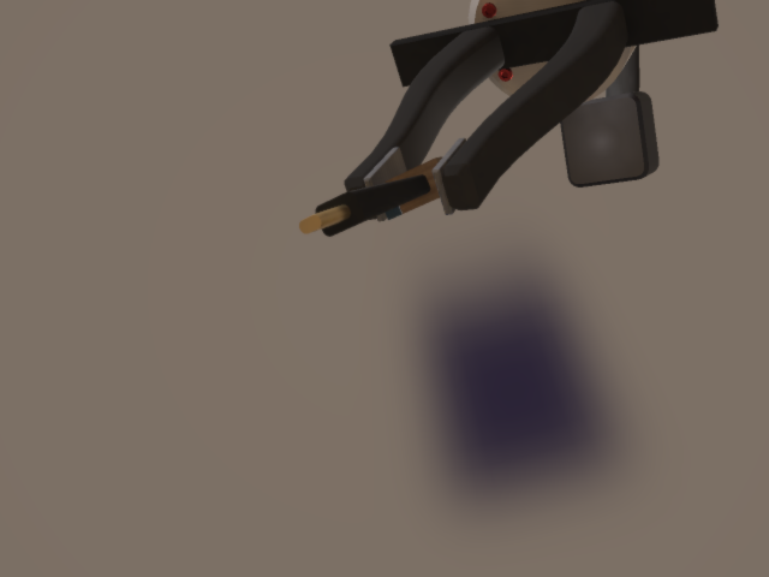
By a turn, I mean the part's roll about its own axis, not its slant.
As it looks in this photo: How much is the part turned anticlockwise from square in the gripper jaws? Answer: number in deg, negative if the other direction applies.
+16
